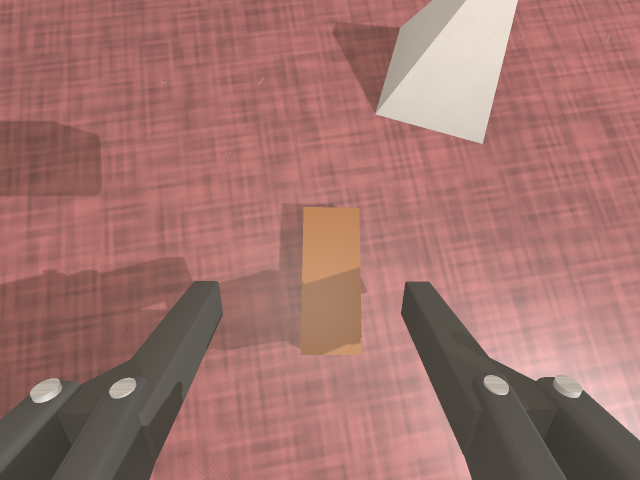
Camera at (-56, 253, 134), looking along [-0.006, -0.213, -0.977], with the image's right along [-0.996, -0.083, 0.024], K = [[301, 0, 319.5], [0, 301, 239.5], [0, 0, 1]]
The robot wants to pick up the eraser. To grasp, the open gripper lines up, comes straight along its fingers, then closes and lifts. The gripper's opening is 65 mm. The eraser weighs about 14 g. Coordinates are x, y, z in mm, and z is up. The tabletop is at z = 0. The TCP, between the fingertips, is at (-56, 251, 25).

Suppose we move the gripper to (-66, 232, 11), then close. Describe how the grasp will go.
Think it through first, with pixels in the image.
Open fingertips: (261, 254) and (418, 255)
Their height above the table: 11 mm
Way in: clear.
The fingers overlap it by 7 mm from their tips.
Width at the pads: 23 mm
Once gripped, the pads press on it head-on.
Weight: about 14 g
Center of mass: (330, 278)
The pads can hold that.
Answer: It's held firmly, and lifts cleanly.
